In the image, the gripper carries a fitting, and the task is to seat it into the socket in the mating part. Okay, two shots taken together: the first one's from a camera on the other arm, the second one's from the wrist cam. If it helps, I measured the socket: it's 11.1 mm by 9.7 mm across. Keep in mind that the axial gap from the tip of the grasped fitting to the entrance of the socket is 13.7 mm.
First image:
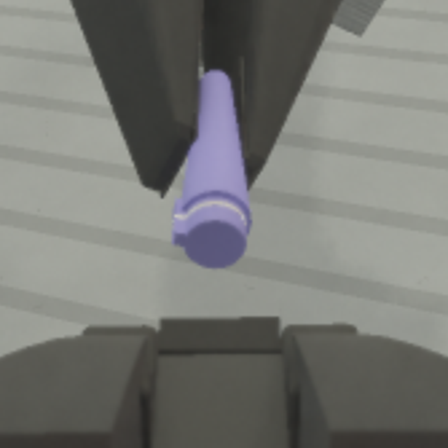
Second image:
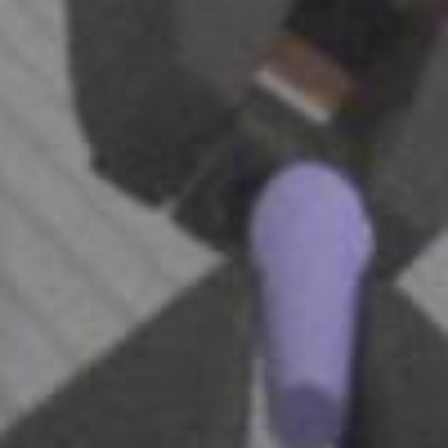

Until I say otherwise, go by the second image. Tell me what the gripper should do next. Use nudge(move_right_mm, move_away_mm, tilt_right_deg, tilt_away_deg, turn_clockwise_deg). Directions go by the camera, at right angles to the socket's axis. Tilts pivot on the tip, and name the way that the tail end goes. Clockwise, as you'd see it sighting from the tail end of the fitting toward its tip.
nudge(-4.6, 6.1, 0, 0, 12)
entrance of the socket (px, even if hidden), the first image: (219, 352)
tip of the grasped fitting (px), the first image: (214, 245)
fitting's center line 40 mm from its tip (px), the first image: (214, 99)
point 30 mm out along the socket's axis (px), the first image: (218, 219)
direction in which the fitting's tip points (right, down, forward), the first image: [0.00, 0.68, -0.73]
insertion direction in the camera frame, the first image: [0.00, 0.68, -0.73]
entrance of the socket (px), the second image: (262, 215)
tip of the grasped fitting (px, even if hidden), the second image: (308, 207)
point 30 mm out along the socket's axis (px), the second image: (251, 331)
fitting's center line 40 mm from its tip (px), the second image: (305, 391)
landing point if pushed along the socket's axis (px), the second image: (308, 163)
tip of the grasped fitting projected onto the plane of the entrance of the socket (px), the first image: (215, 310)
